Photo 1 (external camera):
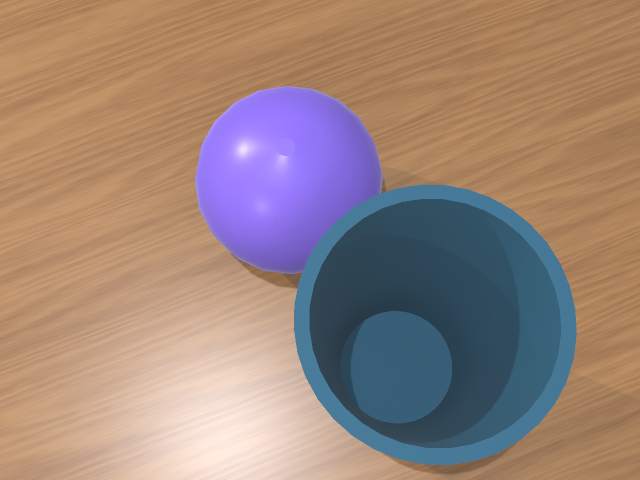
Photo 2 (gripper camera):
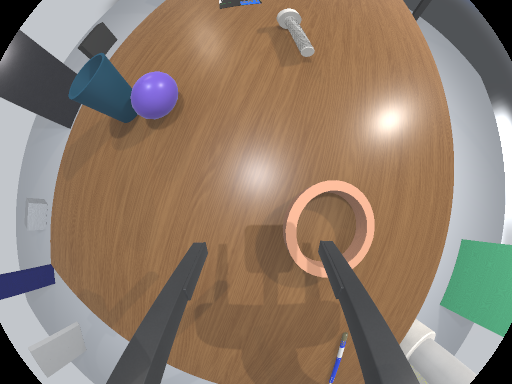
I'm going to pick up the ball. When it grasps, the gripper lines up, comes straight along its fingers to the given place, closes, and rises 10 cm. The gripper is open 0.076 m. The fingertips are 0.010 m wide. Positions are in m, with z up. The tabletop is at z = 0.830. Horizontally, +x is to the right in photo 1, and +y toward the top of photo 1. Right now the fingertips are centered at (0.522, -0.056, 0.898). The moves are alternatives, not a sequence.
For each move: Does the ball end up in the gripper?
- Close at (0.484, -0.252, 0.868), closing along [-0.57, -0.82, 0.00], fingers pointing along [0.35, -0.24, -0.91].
Yes
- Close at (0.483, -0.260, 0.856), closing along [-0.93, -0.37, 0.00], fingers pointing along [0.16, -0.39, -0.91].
Yes
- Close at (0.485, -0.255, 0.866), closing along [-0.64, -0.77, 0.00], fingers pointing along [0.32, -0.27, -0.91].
Yes
